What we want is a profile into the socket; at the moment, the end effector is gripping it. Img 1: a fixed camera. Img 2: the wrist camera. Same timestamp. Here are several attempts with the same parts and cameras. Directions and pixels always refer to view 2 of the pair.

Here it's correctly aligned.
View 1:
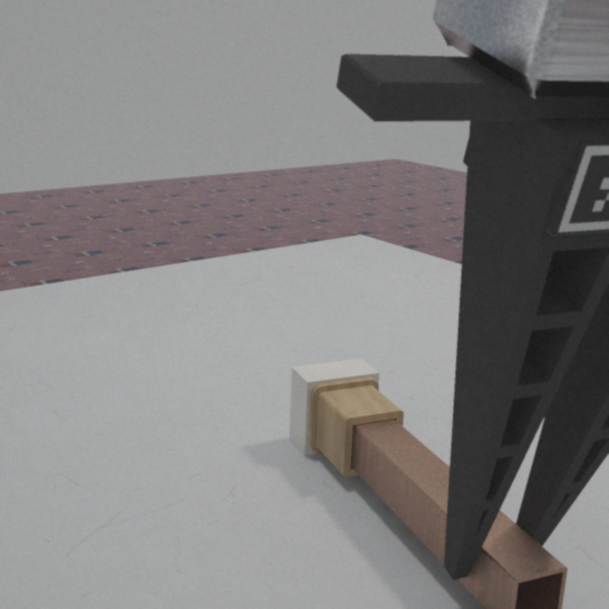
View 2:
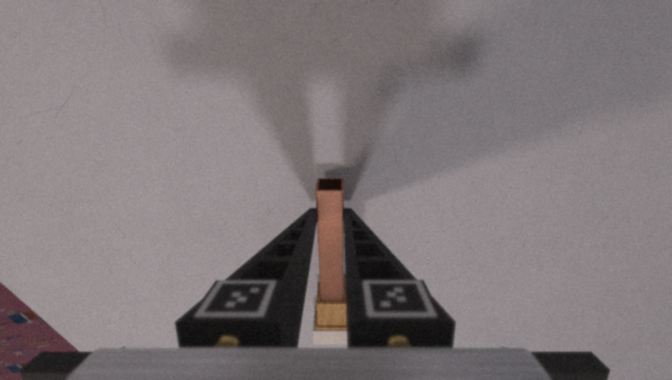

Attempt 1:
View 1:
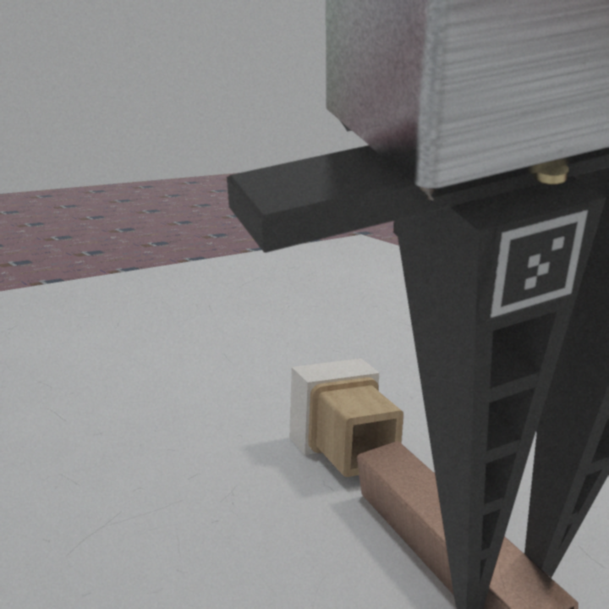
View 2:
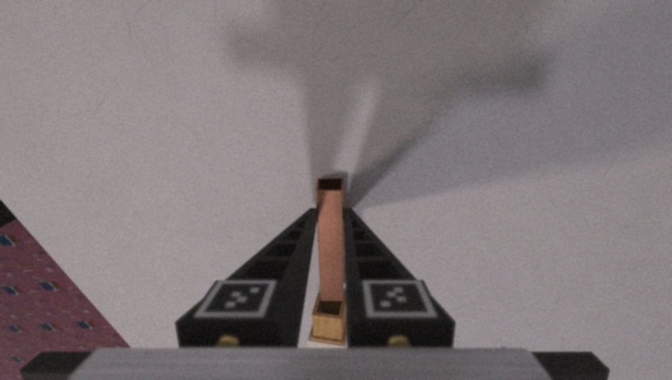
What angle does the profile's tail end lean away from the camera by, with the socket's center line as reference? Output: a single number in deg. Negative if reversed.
0

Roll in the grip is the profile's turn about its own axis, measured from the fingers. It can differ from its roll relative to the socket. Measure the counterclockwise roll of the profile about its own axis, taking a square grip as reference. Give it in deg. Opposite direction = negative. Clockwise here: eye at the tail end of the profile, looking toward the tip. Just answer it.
0

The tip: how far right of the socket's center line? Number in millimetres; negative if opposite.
1.8

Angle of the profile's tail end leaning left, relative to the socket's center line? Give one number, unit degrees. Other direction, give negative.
0
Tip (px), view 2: [332, 291]
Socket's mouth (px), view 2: [329, 304]
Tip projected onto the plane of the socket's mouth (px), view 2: [332, 299]

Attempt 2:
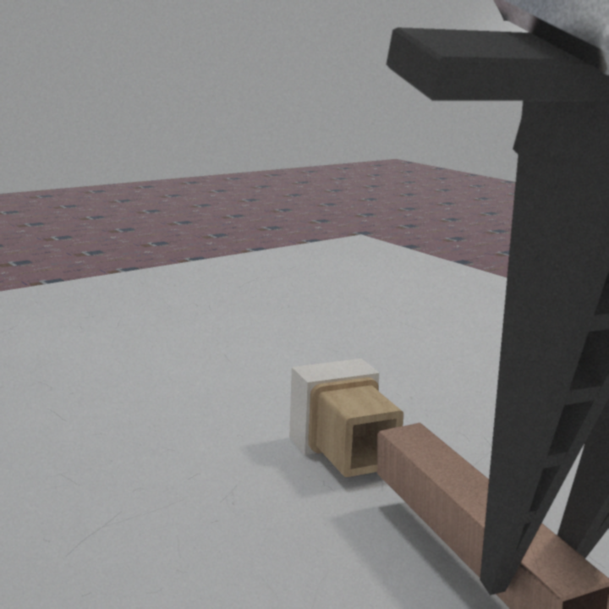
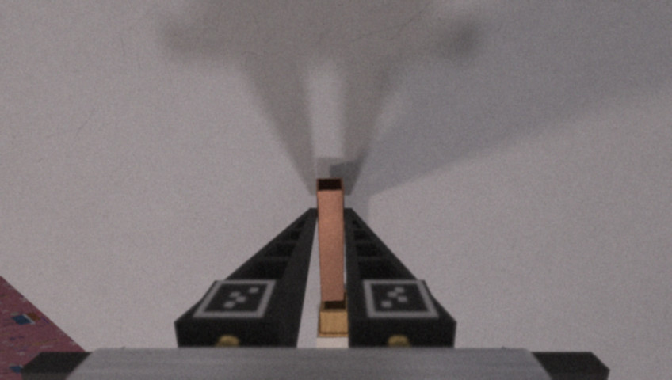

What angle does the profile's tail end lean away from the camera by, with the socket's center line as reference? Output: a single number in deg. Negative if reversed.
0

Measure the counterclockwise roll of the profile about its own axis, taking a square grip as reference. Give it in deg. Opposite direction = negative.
3

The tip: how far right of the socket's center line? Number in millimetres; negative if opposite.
-2.0

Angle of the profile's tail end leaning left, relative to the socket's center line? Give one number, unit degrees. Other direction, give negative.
0
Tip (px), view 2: [332, 291]
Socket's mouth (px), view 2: [335, 300]
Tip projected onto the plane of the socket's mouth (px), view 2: [332, 305]

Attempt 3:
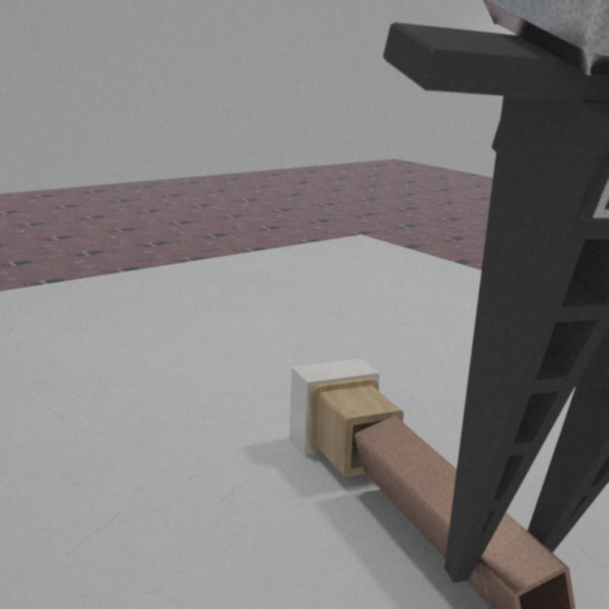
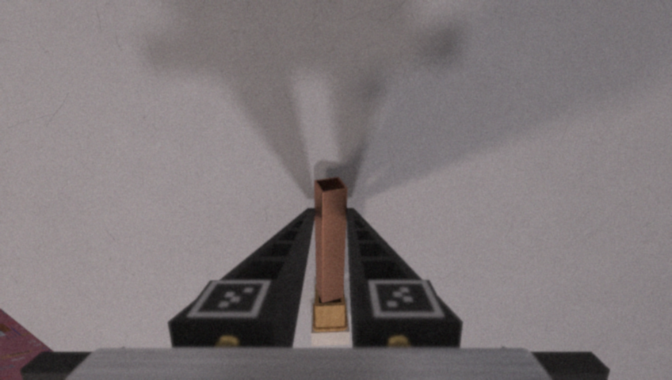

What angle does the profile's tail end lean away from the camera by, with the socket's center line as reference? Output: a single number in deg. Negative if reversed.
0

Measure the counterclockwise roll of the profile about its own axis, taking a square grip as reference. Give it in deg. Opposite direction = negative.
20

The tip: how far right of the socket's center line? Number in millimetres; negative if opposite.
-0.1

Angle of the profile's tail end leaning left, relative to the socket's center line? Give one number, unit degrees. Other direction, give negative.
-1
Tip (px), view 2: [329, 291]
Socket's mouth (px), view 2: [329, 294]
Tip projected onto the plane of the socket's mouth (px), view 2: [329, 296]
